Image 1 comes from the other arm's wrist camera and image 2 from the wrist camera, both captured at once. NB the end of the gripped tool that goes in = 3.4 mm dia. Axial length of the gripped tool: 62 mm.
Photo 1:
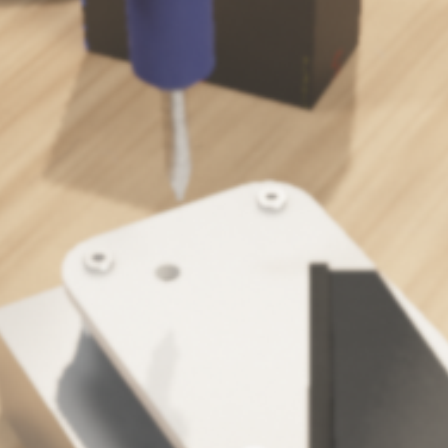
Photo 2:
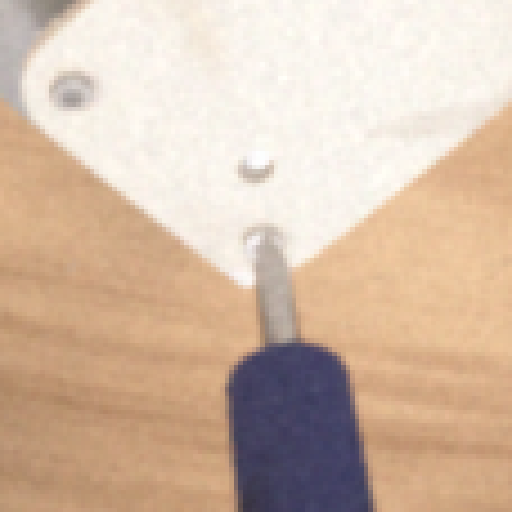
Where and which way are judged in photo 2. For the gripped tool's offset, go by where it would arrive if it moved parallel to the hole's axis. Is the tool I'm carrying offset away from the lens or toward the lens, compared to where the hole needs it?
It's offset toward the lens.

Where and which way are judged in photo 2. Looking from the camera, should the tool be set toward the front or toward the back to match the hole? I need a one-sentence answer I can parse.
It should be set toward the back.

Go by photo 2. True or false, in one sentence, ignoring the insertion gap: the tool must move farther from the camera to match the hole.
True, it must move farther from the camera.
